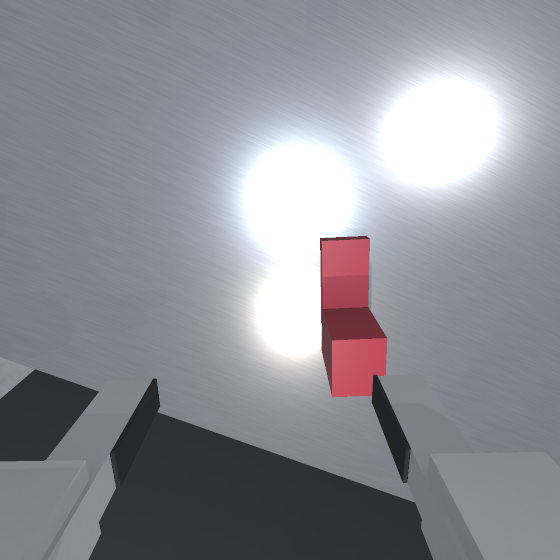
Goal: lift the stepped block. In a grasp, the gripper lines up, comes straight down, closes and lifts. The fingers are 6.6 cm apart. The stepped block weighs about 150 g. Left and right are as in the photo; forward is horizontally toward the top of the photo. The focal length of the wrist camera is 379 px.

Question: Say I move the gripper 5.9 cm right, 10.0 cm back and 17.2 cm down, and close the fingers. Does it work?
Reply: Yes

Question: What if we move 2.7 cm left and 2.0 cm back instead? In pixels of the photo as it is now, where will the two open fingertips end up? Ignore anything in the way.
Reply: (81, 446) and (284, 443)

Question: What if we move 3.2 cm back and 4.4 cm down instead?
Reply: (195, 398) and (343, 395)

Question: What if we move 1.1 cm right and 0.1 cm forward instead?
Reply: (193, 389) and (407, 385)

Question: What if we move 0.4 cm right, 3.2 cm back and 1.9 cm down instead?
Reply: (192, 434) and (364, 431)

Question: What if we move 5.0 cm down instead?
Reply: (193, 325) and (345, 322)

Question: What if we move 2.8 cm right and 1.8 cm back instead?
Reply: (250, 439) and (454, 435)

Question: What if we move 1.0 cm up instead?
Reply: (148, 412) and (380, 408)

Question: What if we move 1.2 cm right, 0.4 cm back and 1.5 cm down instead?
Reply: (208, 377) and (396, 373)
